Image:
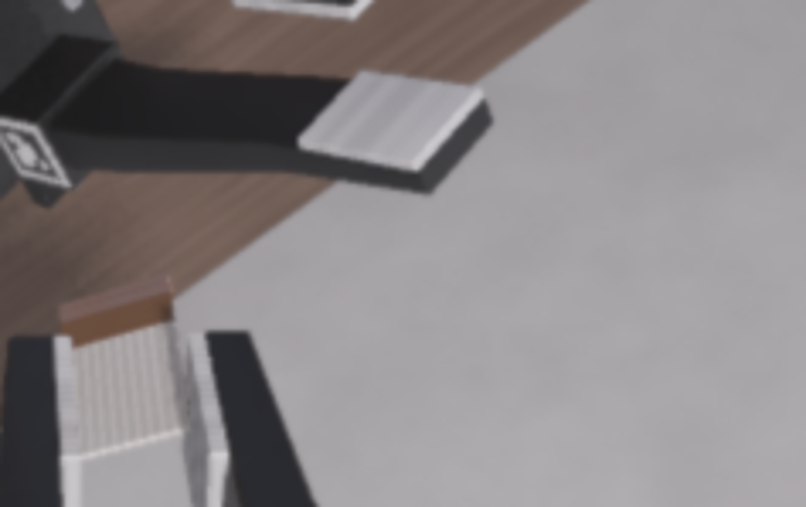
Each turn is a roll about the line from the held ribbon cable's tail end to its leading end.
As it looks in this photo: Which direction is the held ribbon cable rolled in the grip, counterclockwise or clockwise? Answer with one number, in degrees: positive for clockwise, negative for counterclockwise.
-18
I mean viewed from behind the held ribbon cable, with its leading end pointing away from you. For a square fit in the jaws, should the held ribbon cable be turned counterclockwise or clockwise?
Clockwise
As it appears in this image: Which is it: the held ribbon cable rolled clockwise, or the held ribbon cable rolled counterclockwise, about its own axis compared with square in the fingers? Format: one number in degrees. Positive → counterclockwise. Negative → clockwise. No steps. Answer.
18
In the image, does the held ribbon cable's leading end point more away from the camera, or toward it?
Away
